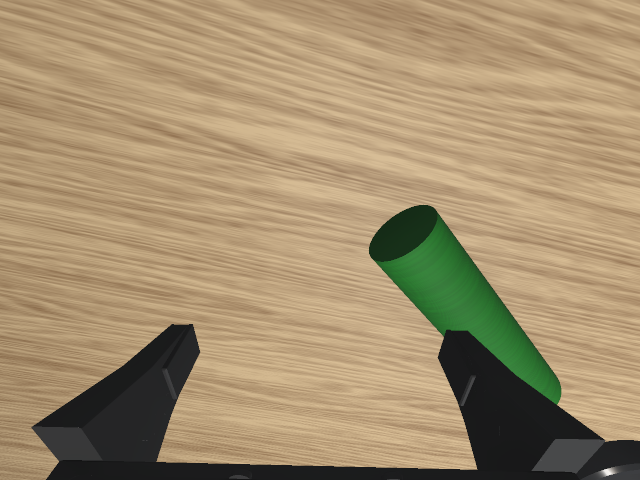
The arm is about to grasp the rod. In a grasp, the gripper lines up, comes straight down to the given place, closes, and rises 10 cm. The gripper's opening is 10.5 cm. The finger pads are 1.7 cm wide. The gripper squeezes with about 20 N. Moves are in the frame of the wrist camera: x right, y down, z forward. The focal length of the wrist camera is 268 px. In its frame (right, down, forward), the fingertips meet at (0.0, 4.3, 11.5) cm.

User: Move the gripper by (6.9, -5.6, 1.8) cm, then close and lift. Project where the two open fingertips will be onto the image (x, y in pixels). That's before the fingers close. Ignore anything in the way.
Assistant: (352, 213) and (563, 217)

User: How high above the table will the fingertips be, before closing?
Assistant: 0.8 cm

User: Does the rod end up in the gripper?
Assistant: No.

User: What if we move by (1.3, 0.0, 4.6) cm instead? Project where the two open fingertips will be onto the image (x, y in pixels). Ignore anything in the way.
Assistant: (254, 310) and (429, 314)

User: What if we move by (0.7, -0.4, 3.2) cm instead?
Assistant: (236, 308) and (426, 312)

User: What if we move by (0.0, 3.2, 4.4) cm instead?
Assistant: (231, 365) and (407, 369)

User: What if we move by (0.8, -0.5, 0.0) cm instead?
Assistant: (215, 326) and (459, 332)

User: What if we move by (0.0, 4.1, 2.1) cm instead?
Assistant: (216, 402) and (422, 406)

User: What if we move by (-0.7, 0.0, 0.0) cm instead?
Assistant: (181, 338) and (426, 343)

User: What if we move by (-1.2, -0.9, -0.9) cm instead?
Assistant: (157, 322) and (421, 328)
